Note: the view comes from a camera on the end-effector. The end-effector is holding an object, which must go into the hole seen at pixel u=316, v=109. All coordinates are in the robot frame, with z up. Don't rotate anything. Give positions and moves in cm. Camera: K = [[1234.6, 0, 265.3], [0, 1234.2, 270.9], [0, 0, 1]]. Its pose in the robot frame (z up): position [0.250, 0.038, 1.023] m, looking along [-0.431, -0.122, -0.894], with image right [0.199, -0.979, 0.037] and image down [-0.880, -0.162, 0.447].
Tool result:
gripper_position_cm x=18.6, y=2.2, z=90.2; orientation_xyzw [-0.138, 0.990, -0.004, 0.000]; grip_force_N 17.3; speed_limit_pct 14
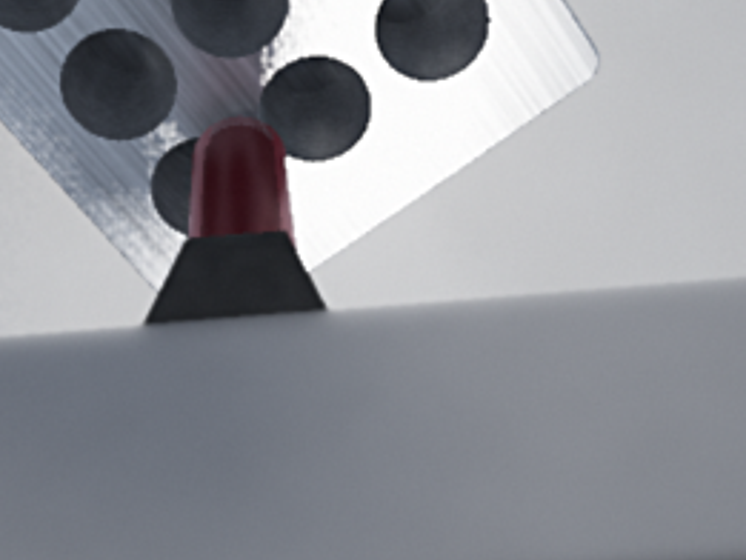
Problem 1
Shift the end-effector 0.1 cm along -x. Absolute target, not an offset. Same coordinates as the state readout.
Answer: x=18.5, y=2.2, z=90.2
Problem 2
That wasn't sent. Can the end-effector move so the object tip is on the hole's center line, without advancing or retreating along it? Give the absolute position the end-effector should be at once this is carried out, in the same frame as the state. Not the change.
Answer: x=19.4, y=1.2, z=90.2
